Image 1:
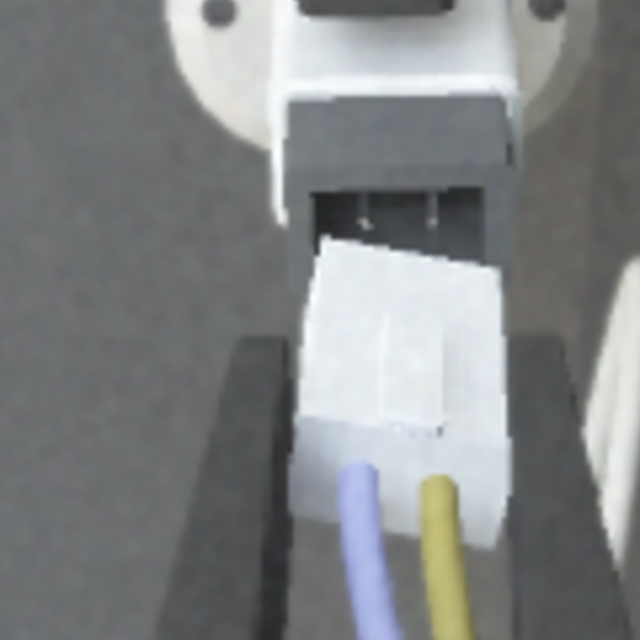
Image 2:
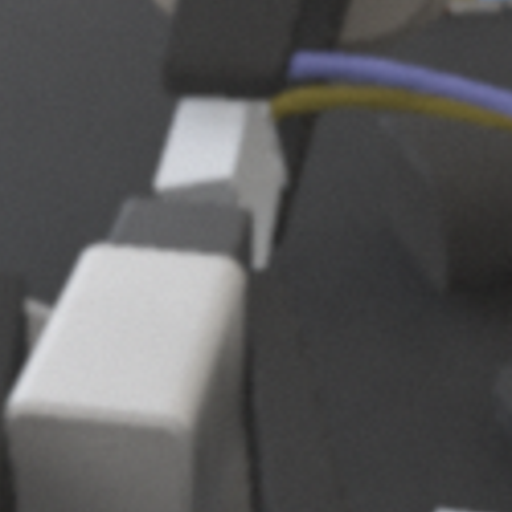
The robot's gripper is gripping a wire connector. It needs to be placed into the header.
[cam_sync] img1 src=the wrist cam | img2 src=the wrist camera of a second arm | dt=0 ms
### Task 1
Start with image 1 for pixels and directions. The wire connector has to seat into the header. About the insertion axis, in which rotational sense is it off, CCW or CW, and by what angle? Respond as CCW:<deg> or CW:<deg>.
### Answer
CW:13
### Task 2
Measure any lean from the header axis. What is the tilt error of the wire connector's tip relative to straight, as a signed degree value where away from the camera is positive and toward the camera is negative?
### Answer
+4°
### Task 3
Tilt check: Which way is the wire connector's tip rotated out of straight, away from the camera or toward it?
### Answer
The tip is rotated 4° away from the camera.
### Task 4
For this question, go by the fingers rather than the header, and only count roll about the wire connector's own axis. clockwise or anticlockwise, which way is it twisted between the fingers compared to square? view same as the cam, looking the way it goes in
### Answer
clockwise
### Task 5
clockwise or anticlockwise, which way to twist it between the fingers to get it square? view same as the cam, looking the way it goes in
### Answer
anticlockwise
